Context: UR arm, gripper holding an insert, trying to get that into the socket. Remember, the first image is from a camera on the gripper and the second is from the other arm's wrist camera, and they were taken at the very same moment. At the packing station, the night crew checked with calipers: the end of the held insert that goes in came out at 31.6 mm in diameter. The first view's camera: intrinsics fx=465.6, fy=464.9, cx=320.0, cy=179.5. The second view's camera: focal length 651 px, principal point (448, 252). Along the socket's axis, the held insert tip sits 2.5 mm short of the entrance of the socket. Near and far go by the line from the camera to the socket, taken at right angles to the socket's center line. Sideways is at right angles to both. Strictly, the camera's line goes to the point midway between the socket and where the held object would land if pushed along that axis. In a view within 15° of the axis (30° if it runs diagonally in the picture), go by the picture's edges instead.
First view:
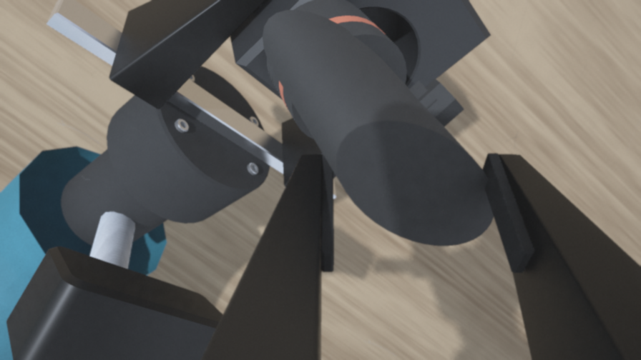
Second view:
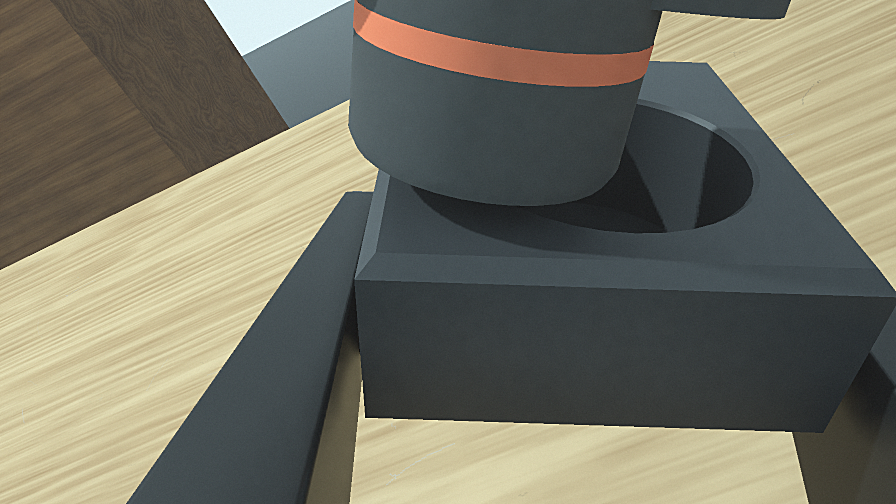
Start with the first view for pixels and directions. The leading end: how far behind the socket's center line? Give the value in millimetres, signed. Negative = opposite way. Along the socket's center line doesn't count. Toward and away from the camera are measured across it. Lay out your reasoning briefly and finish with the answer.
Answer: The first view: leading end at (318, 50), socket at (362, 66)
The second view: leading end at (482, 147), socket at (604, 149)
Let g be the gap along the axis, d the offset away from the first view's camera, and s the offset to the right in the first view
s ≈ -9.4 mm
In the first view it looks -10.0 mm out along the axis: 0.59 g + 0.81 d + 0.04 s = -10.0
In the second view it looks -1.8 mm out along the axis: 0.9 g - 0.01 d + 0.44 s = -1.8
Solving: g = 2.4 mm, d = -13.7 mm
=> -13.7

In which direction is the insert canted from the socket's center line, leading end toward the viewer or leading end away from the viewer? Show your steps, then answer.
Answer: If it were straight, the insert would be seen about 32° from end-on
It's seen about 37° from end-on
Its rear end leans 37 - 32 = 5° away from the viewer, so its leading end points toward the viewer
=> Toward

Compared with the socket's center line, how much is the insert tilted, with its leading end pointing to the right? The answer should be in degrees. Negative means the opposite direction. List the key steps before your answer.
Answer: Leading end at (318, 50)
50 mm back along its center line: (405, 164)
If it were straight, that would be at (372, 170)
The difference has a component of 31.6 px to the right
At about 4.79 px/mm, that's 31.6 / 4.79 = 6.6 mm
Its rear end leans asin(6.6 / 50) = 8° that way, so its leading end points to the left
=> -8

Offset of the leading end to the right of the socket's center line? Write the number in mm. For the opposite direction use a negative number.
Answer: -9.4
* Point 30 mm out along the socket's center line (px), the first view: (396, 126)
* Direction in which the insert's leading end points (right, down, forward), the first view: [-0.37, -0.67, 0.65]
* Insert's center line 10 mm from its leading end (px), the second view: (496, 63)
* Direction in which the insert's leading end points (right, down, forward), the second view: [-0.13, 0.86, 0.50]
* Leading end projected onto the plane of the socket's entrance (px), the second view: (480, 166)
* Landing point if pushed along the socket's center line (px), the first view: (316, 46)

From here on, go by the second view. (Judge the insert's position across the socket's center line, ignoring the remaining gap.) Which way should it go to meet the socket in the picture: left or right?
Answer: Right

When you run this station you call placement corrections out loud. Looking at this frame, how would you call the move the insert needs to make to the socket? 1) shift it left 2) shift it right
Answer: 2
